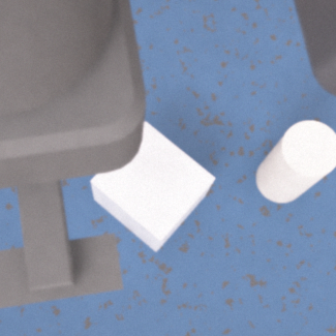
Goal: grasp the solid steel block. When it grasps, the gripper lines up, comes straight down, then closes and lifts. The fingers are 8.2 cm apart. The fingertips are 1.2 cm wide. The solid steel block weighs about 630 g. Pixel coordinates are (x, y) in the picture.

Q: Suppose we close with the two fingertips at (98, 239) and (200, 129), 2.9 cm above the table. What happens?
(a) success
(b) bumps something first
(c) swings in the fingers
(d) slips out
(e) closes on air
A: a
